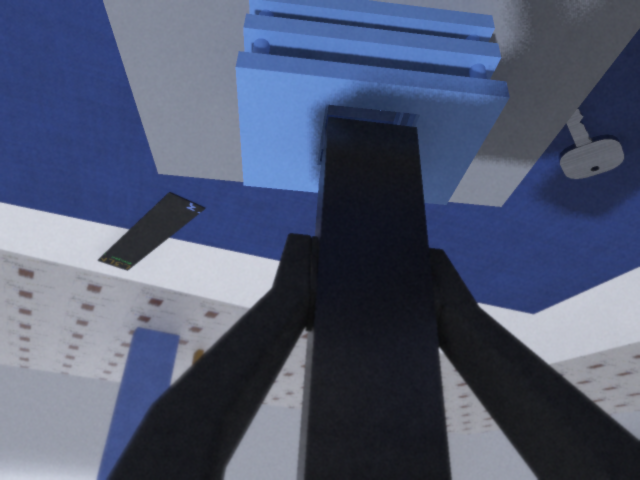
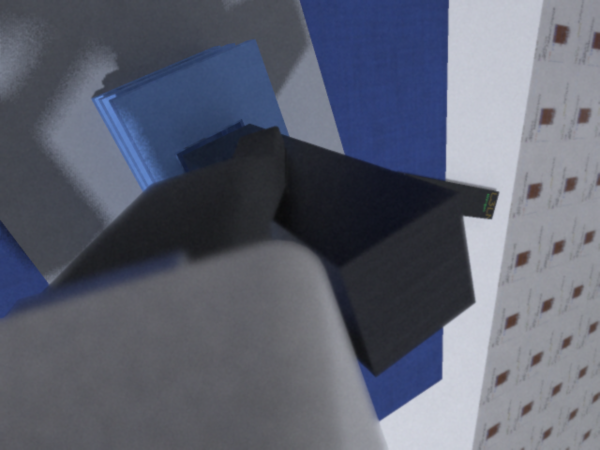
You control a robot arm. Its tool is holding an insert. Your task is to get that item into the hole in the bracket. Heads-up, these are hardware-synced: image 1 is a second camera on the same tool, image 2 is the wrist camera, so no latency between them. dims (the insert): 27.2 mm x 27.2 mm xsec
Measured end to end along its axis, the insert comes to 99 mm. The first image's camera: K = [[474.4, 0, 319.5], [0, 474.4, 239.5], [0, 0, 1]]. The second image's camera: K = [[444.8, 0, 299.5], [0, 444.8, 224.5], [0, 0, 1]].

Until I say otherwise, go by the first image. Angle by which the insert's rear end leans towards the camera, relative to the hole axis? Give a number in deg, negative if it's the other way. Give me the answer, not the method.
6.2
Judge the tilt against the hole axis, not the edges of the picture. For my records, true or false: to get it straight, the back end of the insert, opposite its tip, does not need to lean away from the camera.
False
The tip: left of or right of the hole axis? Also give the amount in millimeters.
0.0 mm
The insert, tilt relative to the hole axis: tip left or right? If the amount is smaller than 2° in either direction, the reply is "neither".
neither
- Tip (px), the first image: (364, 154)
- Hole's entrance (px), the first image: (364, 141)
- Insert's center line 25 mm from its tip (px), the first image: (364, 214)
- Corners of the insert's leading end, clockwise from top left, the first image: (328, 116), (417, 127), (396, 187), (319, 178)
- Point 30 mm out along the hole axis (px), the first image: (364, 217)
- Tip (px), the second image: (231, 172)
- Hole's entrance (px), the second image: (224, 170)
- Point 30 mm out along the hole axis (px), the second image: (263, 184)
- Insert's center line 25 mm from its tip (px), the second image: (257, 189)
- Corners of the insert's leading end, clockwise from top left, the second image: (182, 155), (249, 123), (274, 187), (213, 220)
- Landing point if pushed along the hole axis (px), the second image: (224, 170)
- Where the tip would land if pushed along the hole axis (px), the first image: (364, 141)
